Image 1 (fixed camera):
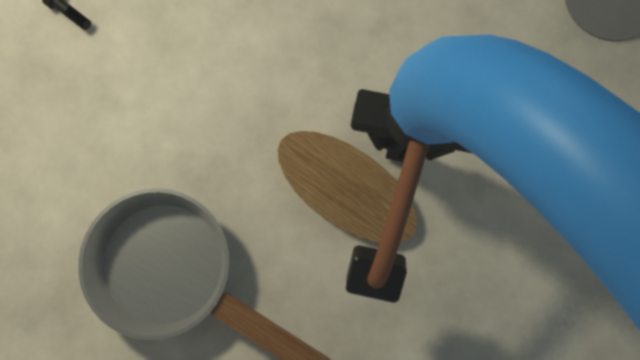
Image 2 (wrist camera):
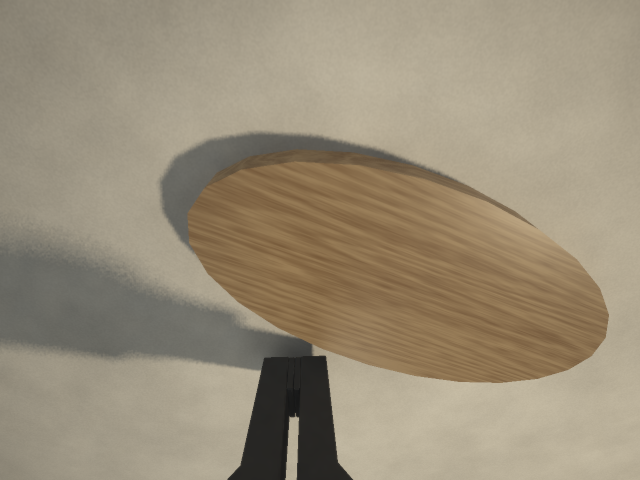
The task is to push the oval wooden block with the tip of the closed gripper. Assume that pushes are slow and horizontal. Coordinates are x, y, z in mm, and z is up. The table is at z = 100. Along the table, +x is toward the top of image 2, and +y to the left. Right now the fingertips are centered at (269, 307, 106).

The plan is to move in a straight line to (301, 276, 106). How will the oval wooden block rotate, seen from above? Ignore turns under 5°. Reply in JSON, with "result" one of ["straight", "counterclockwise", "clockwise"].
{"result": "straight"}
